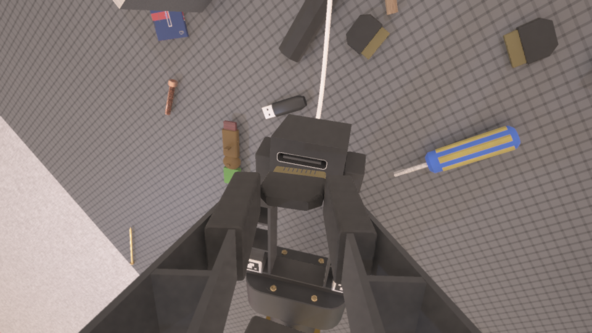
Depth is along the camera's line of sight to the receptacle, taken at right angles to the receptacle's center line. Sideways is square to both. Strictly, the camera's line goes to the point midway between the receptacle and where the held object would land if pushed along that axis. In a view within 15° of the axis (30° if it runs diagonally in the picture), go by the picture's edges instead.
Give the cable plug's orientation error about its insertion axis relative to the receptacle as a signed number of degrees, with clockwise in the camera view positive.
-4°
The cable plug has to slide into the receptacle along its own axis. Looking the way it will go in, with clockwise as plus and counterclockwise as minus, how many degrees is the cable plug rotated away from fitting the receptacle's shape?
-4°
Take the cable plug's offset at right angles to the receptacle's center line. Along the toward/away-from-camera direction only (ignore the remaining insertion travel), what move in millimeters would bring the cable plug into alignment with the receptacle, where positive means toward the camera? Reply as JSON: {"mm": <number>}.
{"mm": 1.1}
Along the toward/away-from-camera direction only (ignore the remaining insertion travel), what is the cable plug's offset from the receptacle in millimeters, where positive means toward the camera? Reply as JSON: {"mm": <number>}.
{"mm": -1.1}
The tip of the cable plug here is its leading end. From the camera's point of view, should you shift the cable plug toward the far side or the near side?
The near side
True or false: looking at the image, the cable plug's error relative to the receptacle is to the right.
True
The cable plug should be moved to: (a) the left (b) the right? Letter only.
a
